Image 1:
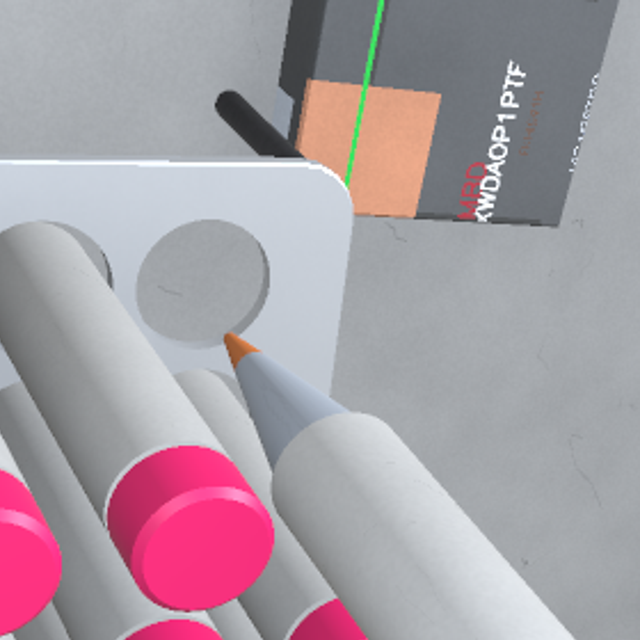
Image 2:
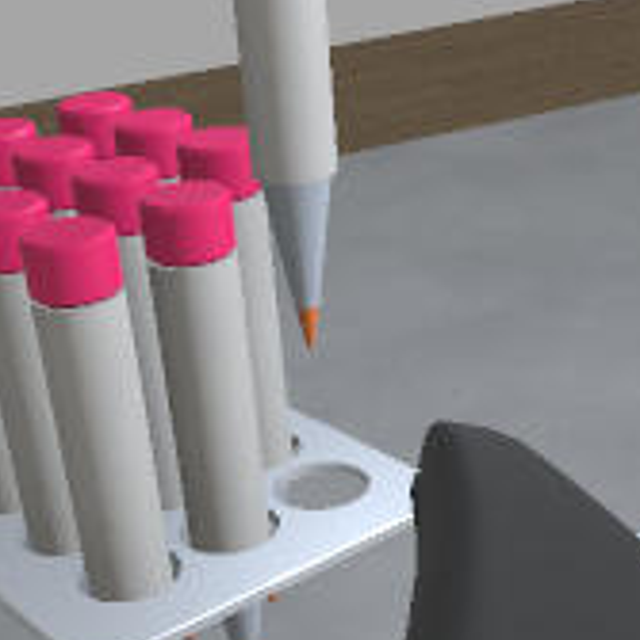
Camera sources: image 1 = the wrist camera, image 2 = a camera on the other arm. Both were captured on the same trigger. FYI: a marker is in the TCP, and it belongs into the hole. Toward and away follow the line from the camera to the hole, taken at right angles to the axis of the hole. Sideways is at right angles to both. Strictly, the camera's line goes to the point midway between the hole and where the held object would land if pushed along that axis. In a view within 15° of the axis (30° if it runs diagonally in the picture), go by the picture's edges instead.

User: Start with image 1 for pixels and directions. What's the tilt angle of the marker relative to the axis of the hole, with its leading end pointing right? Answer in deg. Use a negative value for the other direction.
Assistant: 0
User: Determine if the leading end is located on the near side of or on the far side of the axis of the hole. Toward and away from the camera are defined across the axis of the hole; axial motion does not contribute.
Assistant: Near side
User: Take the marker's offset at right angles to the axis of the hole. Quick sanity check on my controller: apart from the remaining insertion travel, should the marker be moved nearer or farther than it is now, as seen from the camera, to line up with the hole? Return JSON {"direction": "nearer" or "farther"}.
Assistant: {"direction": "farther"}
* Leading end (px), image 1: (229, 338)
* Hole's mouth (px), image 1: (204, 285)
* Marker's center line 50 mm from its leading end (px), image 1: (380, 529)
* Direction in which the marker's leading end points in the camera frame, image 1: [-0.48, -0.56, 0.68]
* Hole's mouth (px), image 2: (321, 485)
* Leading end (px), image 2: (310, 346)
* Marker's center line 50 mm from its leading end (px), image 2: (288, 107)
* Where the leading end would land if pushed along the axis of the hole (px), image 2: (321, 465)
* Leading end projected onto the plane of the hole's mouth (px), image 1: (161, 251)
